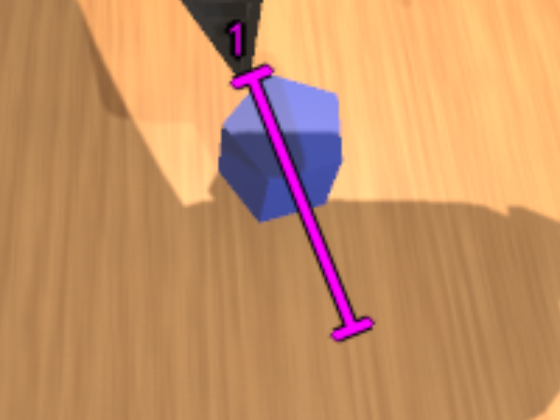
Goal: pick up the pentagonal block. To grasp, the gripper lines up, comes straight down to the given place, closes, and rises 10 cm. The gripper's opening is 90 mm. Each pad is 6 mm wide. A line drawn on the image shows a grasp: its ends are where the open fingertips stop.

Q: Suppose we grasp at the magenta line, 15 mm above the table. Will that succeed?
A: Yes.
